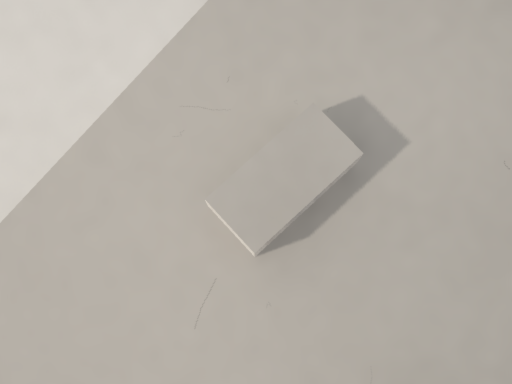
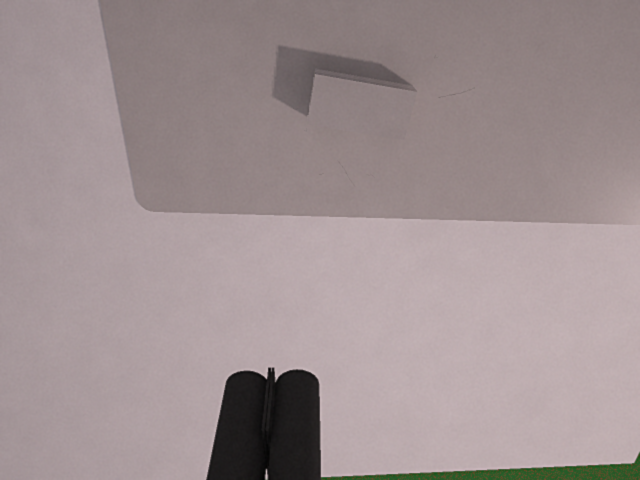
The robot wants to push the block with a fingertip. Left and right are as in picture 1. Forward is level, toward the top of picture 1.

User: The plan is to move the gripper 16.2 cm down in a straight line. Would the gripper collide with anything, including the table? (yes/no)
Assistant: no
